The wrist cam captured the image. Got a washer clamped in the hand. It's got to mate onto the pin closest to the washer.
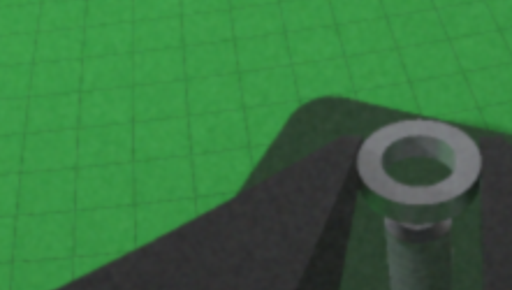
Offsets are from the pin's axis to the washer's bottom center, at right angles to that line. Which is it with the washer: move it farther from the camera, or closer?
Move it closer to the camera, 3 mm.
